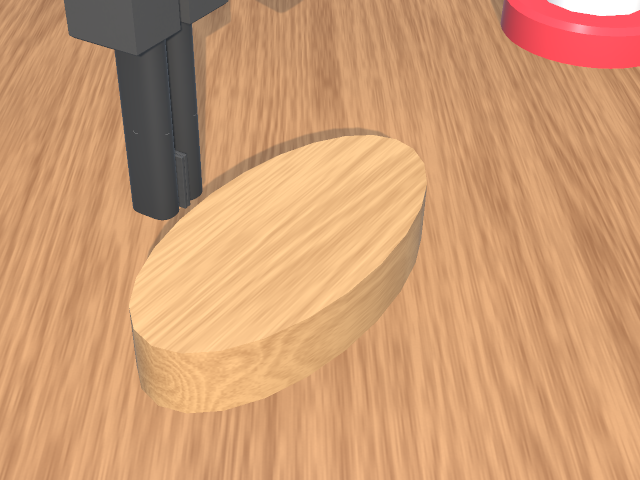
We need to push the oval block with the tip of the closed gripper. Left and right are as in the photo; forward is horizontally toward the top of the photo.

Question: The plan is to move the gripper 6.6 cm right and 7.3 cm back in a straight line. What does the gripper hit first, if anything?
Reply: The oval block
